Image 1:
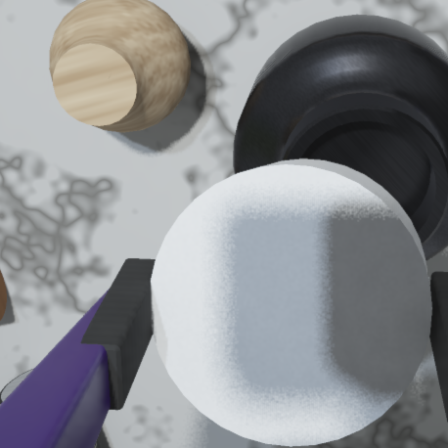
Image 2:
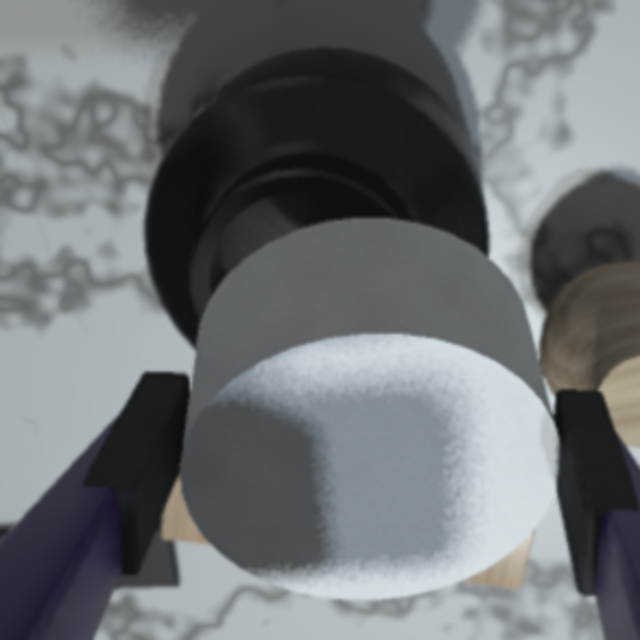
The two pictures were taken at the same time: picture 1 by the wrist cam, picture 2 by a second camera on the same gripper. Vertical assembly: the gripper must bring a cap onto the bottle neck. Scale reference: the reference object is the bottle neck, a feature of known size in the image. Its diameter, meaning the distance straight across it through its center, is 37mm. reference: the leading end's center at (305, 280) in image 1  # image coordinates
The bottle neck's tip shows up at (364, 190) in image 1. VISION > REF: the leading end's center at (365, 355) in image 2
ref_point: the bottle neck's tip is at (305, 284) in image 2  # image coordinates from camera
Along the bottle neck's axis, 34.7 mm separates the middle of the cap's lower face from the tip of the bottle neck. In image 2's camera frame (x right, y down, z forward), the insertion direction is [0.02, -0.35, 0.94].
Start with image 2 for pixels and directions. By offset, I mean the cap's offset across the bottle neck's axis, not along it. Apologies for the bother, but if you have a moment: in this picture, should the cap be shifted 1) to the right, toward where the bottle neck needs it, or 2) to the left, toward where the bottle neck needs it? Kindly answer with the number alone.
2
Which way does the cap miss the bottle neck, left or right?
right
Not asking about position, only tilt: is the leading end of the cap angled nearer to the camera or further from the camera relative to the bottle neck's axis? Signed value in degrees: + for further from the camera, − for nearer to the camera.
-15
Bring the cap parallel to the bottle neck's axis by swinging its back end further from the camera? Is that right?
no
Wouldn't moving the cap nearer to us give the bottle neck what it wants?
No
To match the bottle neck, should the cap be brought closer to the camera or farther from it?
Farther
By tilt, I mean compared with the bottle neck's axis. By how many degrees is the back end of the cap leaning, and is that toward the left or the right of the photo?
8°, toward the right.
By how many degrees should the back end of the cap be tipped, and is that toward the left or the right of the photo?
8°, toward the left.
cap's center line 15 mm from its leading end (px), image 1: (293, 298)
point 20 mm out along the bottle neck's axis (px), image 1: (367, 227)
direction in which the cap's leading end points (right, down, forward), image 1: [0.10, -0.07, 0.99]
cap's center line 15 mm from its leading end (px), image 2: (370, 440)
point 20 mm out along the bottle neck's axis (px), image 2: (290, 335)
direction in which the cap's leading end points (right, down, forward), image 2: [-0.07, -0.59, 0.80]
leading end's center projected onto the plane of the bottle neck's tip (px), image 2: (377, 262)
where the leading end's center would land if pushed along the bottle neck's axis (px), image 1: (310, 205)
